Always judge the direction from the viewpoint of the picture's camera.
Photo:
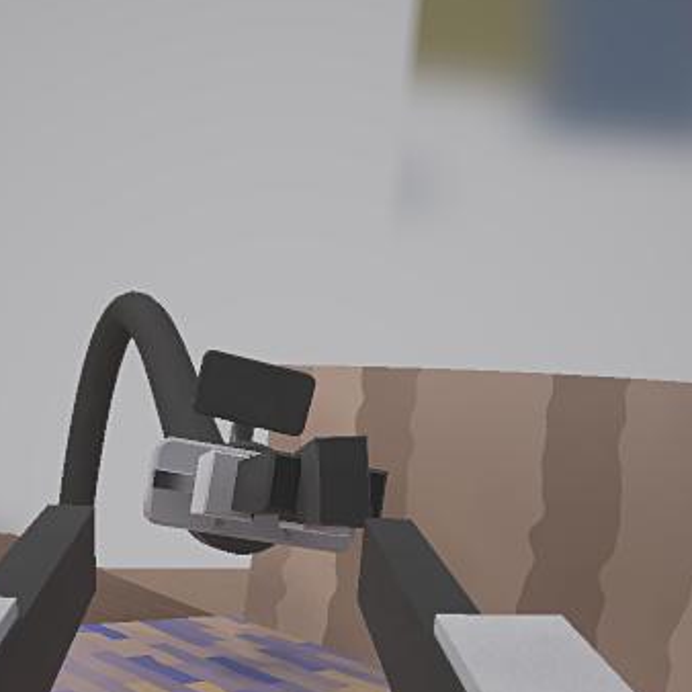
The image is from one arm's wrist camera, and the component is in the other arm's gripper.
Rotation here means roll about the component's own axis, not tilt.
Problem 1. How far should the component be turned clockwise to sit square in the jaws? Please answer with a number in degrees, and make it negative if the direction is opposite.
12.0
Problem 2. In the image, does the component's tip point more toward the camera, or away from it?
Toward
